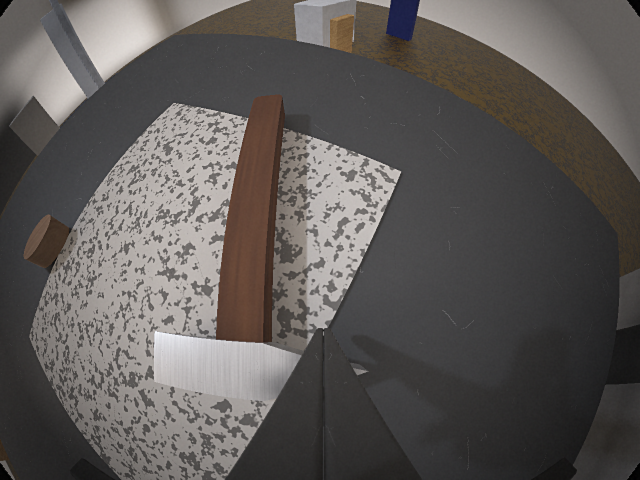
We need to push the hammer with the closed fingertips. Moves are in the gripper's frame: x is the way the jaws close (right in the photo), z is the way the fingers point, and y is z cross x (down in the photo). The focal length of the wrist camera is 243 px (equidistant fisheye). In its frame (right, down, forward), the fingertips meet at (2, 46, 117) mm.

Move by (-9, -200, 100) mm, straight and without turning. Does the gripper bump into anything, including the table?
No

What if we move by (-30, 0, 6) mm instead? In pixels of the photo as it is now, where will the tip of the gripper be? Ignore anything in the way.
(267, 324)

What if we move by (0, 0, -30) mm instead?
(323, 362)
